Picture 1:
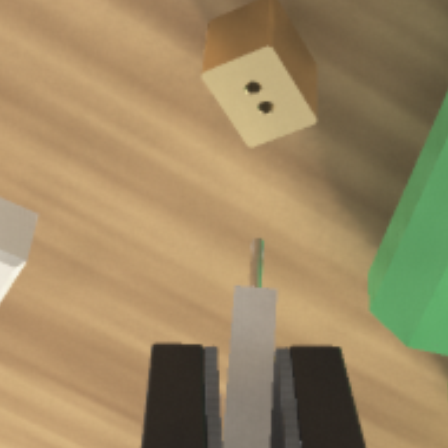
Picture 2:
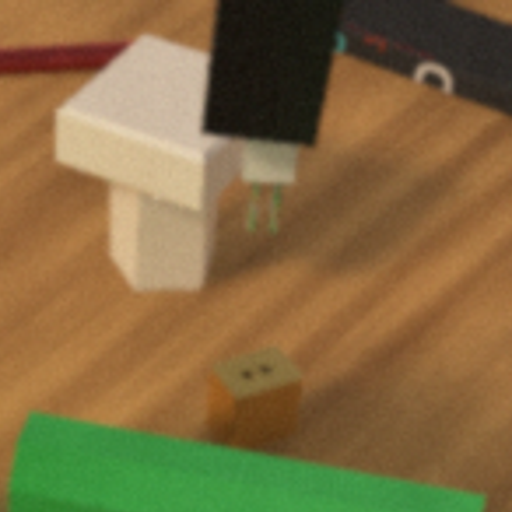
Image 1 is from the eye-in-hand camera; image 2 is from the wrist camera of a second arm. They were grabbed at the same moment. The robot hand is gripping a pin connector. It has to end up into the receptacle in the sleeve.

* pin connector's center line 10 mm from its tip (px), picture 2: (268, 169)
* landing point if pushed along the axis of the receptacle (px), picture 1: (266, 109)

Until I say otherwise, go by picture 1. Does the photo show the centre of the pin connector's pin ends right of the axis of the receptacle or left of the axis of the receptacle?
right

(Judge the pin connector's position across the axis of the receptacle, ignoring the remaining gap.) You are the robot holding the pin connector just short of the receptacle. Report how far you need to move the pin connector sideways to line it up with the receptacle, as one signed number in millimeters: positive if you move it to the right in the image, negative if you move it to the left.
-1 mm
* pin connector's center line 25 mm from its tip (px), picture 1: (246, 428)
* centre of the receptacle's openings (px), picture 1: (259, 98)
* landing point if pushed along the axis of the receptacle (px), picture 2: (247, 374)
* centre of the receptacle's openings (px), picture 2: (256, 371)
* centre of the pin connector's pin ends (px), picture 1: (257, 253)
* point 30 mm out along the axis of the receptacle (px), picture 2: (275, 207)

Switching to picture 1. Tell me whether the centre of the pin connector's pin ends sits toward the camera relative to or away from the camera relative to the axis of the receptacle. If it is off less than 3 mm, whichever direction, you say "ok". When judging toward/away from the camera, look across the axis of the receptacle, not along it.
ok

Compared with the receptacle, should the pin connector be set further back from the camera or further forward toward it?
Further forward
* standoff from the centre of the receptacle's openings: 27 mm

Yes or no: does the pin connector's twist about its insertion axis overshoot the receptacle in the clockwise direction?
Yes

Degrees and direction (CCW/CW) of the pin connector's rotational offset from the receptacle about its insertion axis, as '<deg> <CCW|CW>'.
31.1 CW
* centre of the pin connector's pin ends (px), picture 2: (262, 229)
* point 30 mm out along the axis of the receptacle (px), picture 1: (248, 262)
